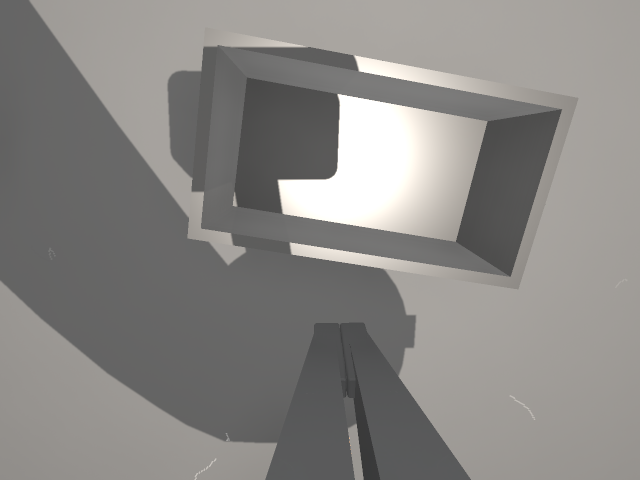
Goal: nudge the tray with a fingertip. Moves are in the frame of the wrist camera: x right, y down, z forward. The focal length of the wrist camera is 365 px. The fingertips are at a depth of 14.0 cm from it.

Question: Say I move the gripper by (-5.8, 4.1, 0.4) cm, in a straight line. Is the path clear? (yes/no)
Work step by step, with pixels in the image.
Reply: Path of the gripper's tip: (339, 330) to (191, 431)
Height above the table: 4.2 cm to 4.7 cm
Nothing is in the way.
Answer: yes

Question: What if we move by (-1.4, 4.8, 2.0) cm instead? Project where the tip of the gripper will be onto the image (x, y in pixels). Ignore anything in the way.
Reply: (305, 429)
